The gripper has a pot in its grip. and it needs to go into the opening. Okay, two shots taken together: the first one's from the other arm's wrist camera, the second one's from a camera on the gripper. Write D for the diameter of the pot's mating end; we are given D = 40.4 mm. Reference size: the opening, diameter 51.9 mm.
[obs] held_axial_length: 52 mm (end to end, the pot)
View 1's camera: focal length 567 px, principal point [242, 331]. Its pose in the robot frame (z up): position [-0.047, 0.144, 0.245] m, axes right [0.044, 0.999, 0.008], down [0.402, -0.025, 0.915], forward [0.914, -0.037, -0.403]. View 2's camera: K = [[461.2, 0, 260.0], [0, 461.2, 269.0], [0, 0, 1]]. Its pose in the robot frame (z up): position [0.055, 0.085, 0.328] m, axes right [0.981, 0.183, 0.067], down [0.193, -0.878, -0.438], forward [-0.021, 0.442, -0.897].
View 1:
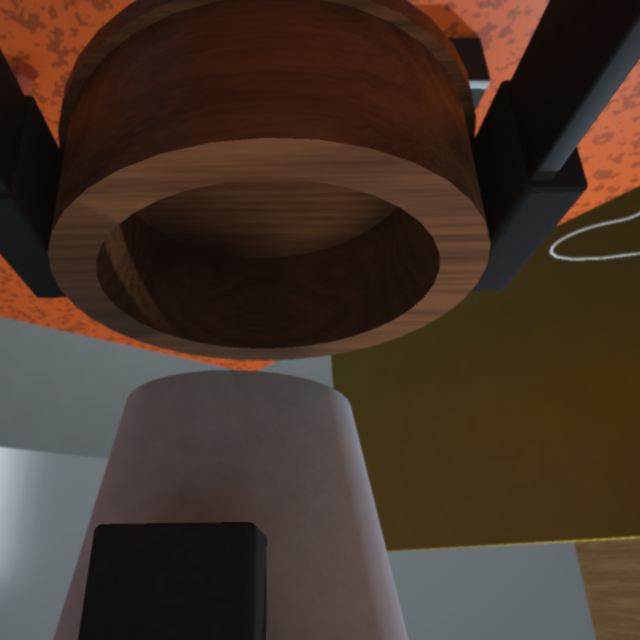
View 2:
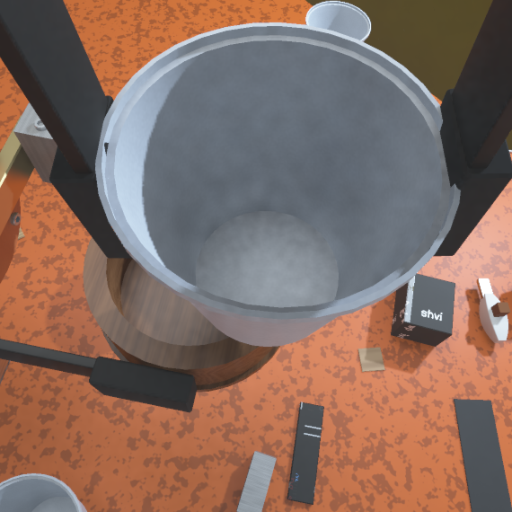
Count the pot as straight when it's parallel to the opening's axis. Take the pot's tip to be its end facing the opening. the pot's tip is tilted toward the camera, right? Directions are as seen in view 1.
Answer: no

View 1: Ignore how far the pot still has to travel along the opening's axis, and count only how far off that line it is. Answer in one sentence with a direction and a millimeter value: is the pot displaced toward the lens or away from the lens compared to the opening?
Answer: It is displaced 22.6 mm away from the lens.

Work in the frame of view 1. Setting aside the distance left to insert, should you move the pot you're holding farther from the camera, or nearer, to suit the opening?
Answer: Nearer

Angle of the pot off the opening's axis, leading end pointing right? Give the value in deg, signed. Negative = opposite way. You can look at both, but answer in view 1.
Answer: 1.1

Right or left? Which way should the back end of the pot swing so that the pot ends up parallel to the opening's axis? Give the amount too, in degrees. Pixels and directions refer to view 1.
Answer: right, 1.1°
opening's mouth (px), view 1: [266, 286]
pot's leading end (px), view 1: [238, 410]
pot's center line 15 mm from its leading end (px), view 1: [236, 494]
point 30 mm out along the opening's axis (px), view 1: [268, 483]
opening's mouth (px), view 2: [193, 262]
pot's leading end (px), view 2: [267, 273]
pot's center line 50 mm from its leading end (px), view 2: [279, 154]
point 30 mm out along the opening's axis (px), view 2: [185, 208]
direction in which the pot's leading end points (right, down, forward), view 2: [-0.03, 0.42, 0.91]
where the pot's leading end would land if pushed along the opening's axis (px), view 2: [263, 292]
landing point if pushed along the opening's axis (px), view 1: [239, 342]

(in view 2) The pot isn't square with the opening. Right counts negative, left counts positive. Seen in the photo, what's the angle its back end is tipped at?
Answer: 2.1°

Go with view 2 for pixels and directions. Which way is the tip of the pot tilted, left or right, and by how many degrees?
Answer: Right, 2.1 degrees

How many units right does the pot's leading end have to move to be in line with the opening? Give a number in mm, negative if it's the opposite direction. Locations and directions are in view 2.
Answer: -20.9

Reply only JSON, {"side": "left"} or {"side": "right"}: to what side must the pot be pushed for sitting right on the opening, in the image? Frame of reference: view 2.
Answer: {"side": "left"}
